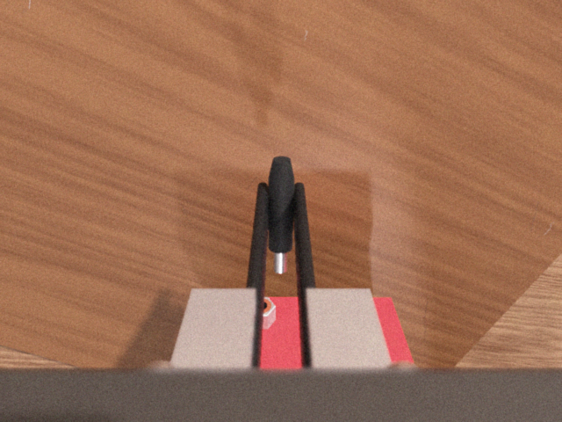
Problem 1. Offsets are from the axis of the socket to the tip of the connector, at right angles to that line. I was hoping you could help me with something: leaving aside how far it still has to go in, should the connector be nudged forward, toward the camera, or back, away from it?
back
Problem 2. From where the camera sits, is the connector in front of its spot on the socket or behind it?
in front
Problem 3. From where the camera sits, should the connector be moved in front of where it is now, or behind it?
behind
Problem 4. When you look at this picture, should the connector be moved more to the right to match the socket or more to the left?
left
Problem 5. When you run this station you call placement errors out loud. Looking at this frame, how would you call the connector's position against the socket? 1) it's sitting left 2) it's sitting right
2
